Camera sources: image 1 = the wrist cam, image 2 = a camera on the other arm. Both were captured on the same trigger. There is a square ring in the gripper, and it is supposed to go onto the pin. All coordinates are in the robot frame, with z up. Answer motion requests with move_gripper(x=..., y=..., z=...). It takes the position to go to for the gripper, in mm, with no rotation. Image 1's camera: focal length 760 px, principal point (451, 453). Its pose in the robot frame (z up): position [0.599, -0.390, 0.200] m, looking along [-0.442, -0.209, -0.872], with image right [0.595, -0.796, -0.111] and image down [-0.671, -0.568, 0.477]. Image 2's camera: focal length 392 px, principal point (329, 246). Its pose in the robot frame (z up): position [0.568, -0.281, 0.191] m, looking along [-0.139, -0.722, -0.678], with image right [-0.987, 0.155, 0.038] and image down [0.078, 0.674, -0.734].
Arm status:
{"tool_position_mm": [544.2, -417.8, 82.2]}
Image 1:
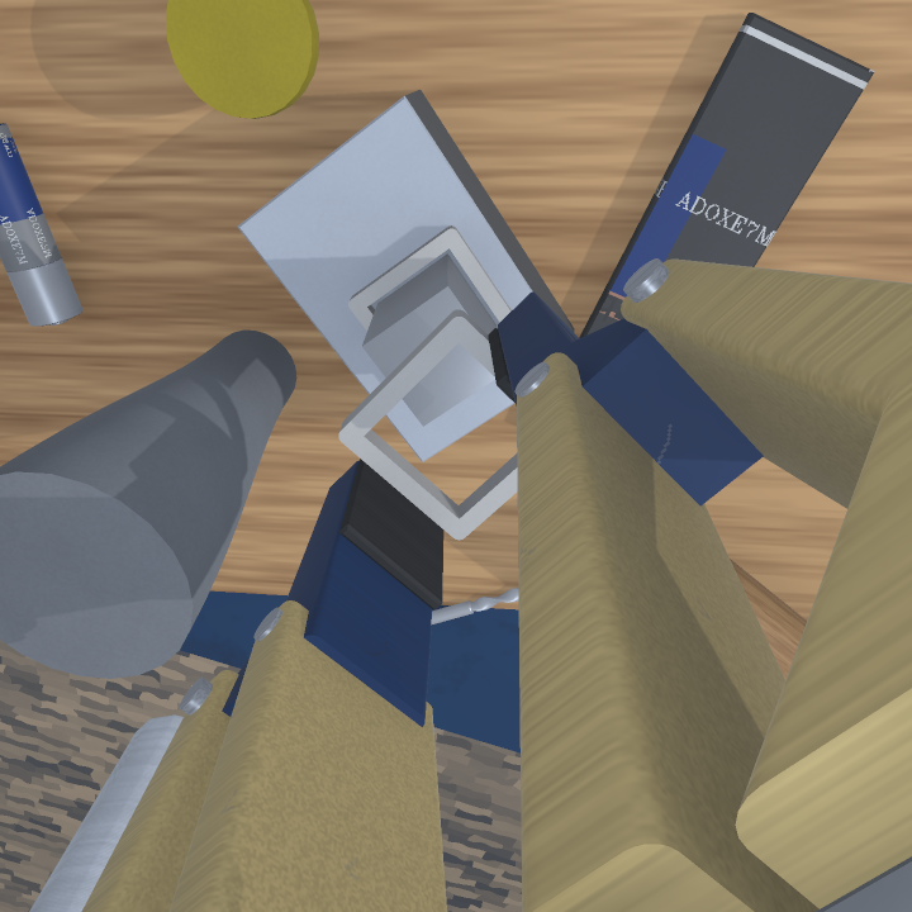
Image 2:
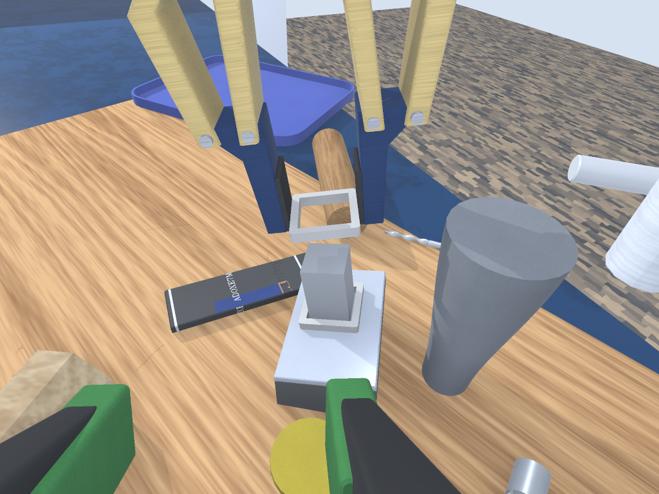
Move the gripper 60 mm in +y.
move_gripper(x=544.2, y=-357.8, z=82.2)

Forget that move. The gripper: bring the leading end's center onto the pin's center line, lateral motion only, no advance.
move_gripper(x=547.1, y=-410.3, z=82.1)
